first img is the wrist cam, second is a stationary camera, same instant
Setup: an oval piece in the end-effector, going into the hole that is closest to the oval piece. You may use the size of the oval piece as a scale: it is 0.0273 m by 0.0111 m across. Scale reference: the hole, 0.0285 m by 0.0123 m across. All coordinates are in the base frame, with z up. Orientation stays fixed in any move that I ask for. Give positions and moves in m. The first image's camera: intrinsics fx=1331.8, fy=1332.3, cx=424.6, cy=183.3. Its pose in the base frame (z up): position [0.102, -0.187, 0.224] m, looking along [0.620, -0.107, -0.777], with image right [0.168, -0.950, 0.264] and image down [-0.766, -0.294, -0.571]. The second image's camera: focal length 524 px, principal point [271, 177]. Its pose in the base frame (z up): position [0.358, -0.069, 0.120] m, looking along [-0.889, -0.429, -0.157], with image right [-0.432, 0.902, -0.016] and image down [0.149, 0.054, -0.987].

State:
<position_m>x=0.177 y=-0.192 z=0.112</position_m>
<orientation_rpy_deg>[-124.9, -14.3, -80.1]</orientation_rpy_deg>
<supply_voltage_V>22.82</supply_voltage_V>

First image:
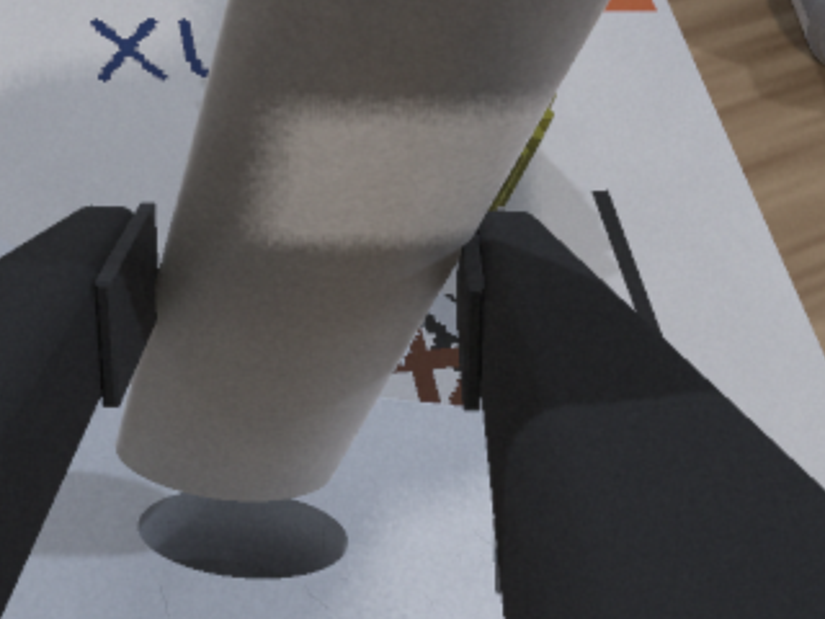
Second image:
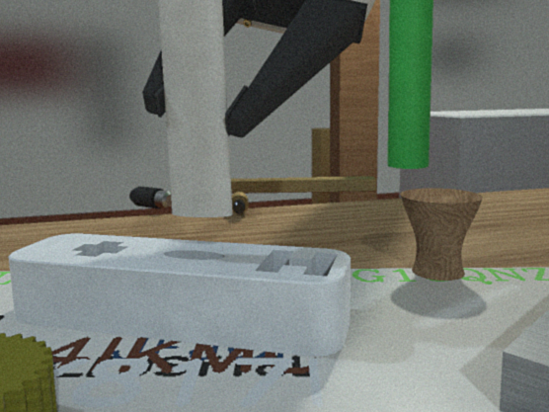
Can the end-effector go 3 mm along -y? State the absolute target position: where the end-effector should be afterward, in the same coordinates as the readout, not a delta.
x=0.177 y=-0.195 z=0.112
